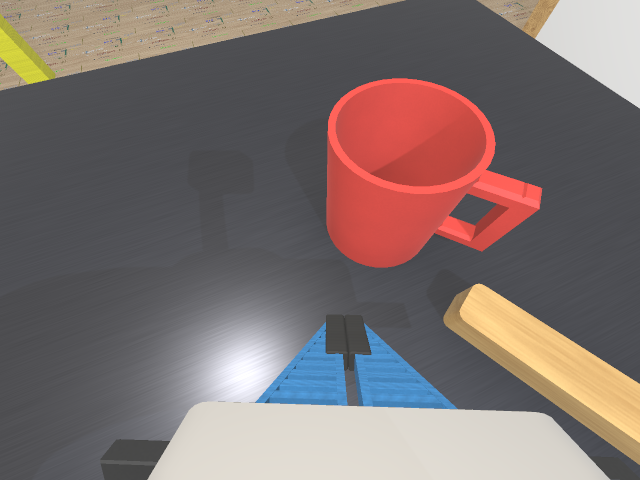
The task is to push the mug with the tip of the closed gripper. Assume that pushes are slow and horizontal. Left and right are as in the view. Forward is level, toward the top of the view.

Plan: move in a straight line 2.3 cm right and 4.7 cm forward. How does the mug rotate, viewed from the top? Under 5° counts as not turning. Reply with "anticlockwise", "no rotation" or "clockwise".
no rotation
